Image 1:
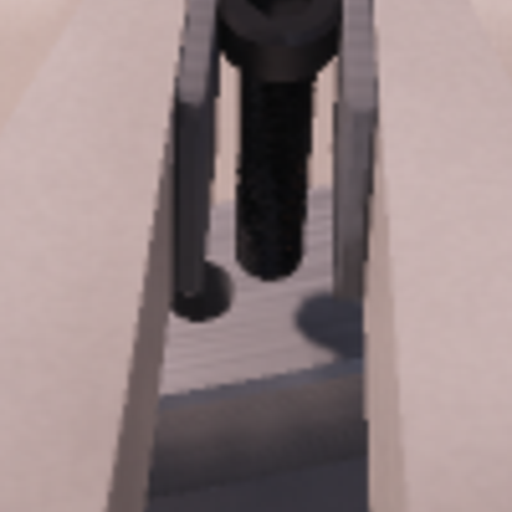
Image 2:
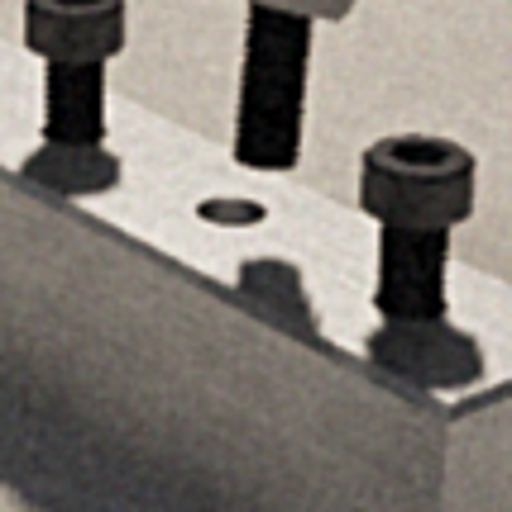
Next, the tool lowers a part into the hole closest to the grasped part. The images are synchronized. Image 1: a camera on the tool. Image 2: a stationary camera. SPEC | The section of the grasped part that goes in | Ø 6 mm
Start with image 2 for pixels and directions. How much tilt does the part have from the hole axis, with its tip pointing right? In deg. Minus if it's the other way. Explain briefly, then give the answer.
Tip at (265, 161)
10 mm back along its center line: (276, 50)
If it were straight, that would be at (269, 53)
The difference has a component of 6.7 px right
At about 12.03 px/mm, that's 6.7 / 12.03 = 0.6 mm
Its tail end leans asin(0.6 / 10) = 3° that way, so its tip points left
=> -3
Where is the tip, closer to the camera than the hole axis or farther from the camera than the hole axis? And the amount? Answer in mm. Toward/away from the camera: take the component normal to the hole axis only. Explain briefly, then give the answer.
Image 2: tip at (265, 161), hole at (231, 211)
Image 1: tip at (269, 255), hole at (198, 290)
Let g be the gap along the axis, d the offset away from image 2's camera, and s the offset to the right in image 2
s ≈ 2.7 mm
In image 2 it looks 4.4 mm out along the axis: 0.9 g + 0.43 d = 4.4
In image 1 it looks 5.9 mm across the axis (right is positive): -0.89 d + 0.45 s = 5.9
Solving: g = 7.4 mm, d = -5.3 mm
=> 5.3 mm closer
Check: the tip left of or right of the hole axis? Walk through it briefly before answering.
Tip at (265, 161), hole at (231, 211)
Gap along the axis ≈ 7.3 mm
Pushed straight in, it lands at (261, 238)
Its miss has a component of 31.4 px right
Scale that way ≈ 11.6 px/mm
Offset = 31.4 / 11.6 = 2.7 mm
=> right
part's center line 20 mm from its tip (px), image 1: (275, 113)
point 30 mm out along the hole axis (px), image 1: (211, 107)
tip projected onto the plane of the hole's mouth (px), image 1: (264, 294)
